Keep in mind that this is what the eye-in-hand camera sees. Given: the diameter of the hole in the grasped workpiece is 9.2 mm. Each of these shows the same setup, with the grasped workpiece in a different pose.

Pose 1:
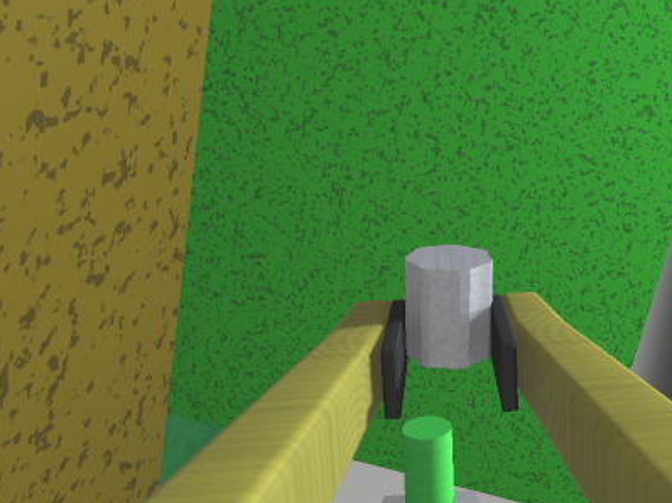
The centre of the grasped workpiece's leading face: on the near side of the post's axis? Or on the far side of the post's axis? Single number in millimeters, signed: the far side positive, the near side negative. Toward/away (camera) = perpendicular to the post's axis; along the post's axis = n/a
-0.8
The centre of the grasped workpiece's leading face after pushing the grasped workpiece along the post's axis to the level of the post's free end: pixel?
(450, 428)

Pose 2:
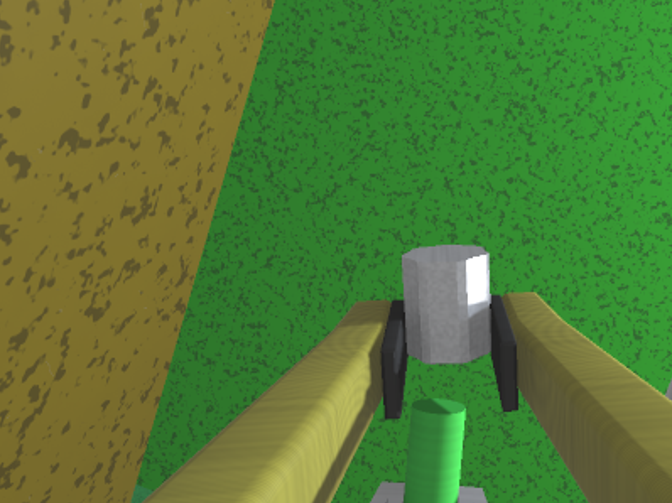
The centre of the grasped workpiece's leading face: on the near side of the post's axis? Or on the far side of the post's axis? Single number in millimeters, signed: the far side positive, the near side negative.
7.6
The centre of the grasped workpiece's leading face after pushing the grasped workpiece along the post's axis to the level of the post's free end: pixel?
(446, 394)

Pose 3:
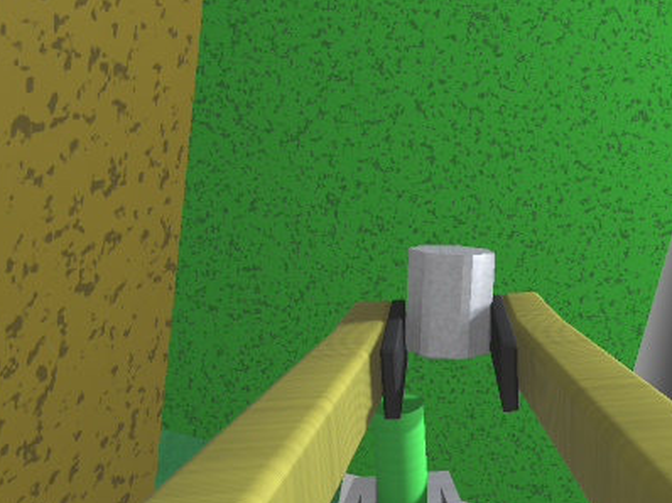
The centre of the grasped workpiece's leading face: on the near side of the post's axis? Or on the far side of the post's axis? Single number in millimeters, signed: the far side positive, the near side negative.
1.0
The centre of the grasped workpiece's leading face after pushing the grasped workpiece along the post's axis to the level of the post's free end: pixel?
(449, 397)

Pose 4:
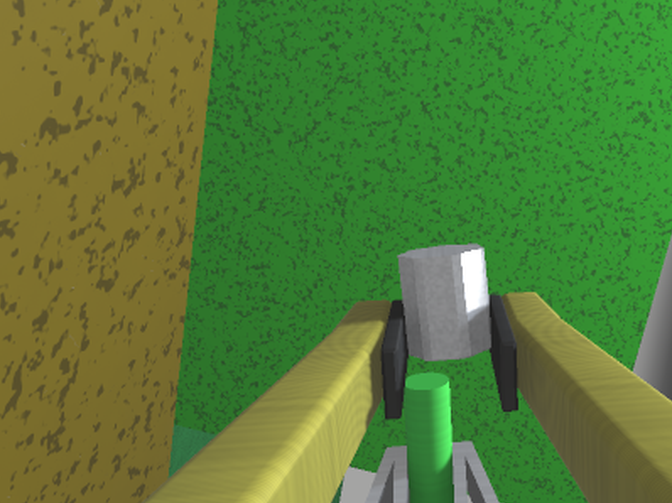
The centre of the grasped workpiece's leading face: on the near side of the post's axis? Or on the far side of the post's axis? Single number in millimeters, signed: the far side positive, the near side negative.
-12.4
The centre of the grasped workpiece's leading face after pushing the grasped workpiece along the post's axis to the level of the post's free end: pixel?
(454, 405)

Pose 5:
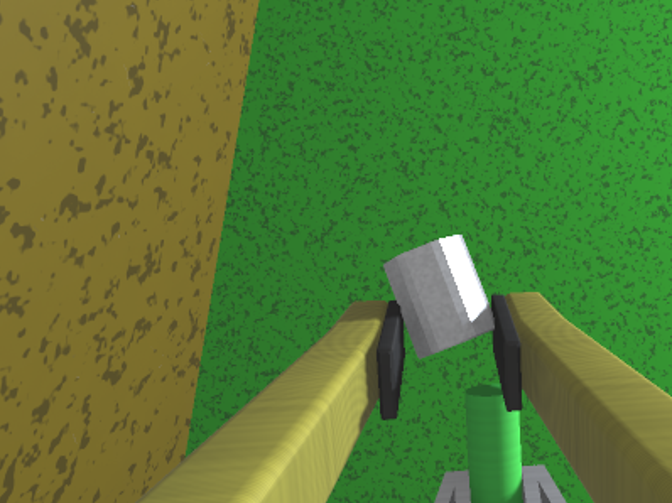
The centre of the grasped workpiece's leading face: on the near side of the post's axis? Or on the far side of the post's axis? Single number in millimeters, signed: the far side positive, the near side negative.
4.4
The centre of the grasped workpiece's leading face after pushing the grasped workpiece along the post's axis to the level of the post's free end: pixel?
(460, 386)

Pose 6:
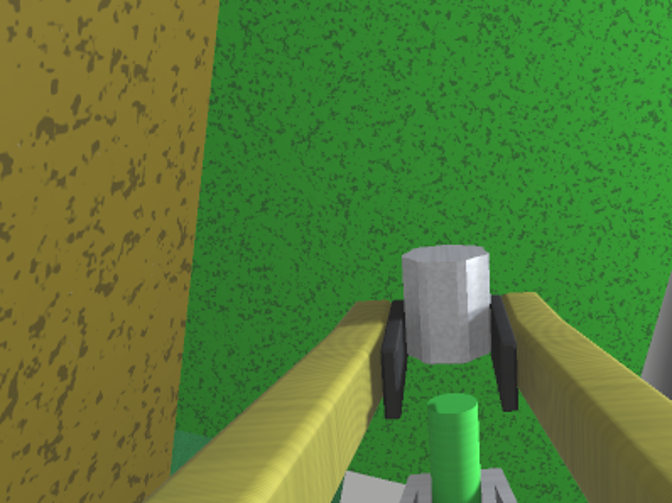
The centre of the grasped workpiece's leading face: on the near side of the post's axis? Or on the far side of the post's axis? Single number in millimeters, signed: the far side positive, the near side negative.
0.0
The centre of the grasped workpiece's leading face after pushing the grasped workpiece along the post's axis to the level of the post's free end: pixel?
(452, 403)
